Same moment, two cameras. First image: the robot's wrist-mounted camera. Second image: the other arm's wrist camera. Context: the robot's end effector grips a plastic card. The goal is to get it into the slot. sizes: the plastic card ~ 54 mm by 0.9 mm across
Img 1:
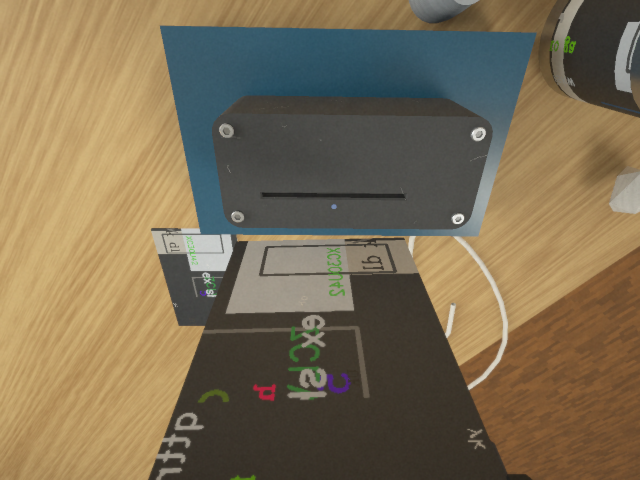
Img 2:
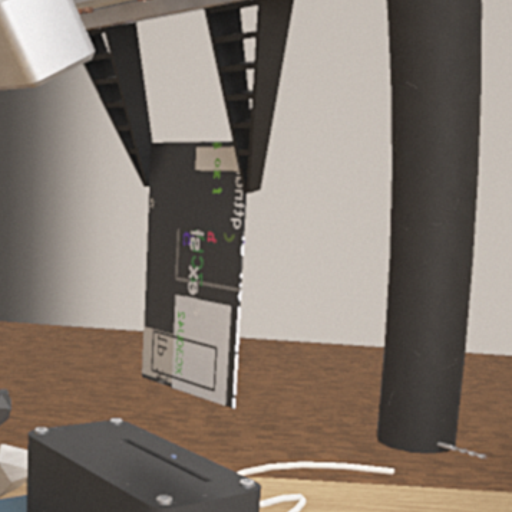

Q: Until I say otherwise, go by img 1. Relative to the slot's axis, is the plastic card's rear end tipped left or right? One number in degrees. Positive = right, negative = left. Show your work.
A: Leading end at (320, 240)
50 mm back along its center line: (323, 370)
If it were straight, that would be at (321, 370)
The difference has a component of 2.5 px right
At about 4.99 px/mm, that's 2.5 / 4.99 = 0.5 mm
Its rear end leans asin(0.5 / 50) = 1° that way, so its leading end points left
=> +1

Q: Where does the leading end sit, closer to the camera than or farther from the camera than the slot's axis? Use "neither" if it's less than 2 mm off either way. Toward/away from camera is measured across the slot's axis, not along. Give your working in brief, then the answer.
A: Img 1: leading end at (320, 240), slot at (334, 196)
Img 2: leading end at (185, 391), slot at (163, 458)
Let g be the gap along the axis, d the offset away from img 1's camera, and s the offset to the right in img 1
s ≈ -5.6 mm
In img 1 it looks 13.6 mm out along the axis: 0.41 g + 0.91 d + 0.05 s = 13.6
In img 2 it looks 23.7 mm out along the axis: 0.95 g + 0.18 d + 0.24 s = 23.7
Solving: g = 25.7 mm, d = 3.7 mm
=> Farther

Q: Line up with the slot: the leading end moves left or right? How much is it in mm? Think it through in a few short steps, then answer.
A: Leading end at (320, 240), slot at (334, 196)
Gap along the axis ≈ 25.5 mm
Pushed straight in, it lands at (320, 205)
Its miss has a component of 14.7 px left
Scale that way ≈ 2.61 px/mm
Offset = 14.7 / 2.61 = 5.6 mm
=> 5.6 mm right

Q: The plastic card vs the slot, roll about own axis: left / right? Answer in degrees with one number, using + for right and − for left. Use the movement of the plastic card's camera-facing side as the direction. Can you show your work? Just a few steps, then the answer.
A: Across its leading end, its midline runs from (240, 242) to (399, 238)
Matched to the slot, that would run from (240, 240) to (399, 240)
So it's rolled about 2° left
=> -2
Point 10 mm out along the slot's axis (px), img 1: (335, 207)
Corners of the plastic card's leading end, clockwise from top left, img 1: (240, 240), (399, 237), (399, 239), (241, 243)
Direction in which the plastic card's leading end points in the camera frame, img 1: [-0.02, -0.52, 0.85]
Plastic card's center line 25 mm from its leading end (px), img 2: (188, 321)
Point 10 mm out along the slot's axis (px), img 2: (165, 431)
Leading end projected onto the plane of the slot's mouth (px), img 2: (181, 461)

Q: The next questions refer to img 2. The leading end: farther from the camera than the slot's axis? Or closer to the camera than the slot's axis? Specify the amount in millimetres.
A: 2.1 mm closer

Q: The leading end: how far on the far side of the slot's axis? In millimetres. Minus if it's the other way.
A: -2.1
